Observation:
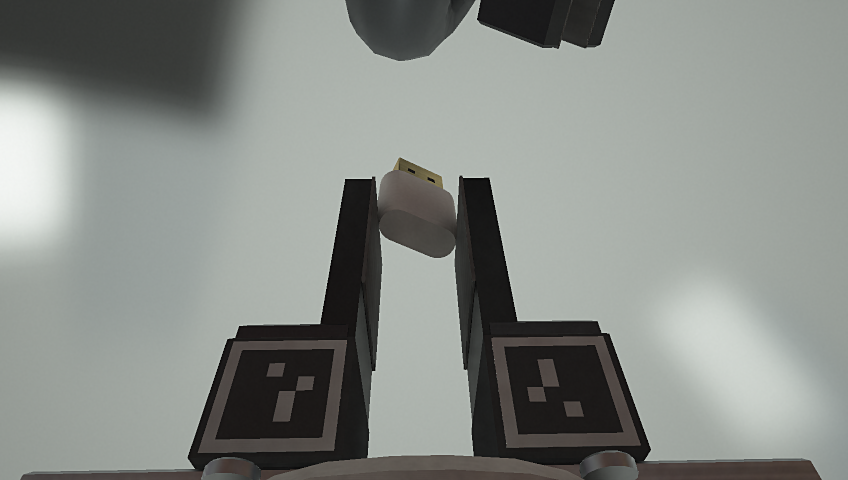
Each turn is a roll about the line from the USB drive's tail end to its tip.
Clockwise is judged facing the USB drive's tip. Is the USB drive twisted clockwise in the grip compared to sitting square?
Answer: No
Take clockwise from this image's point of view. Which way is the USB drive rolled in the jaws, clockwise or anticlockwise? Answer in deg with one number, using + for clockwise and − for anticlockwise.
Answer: 27
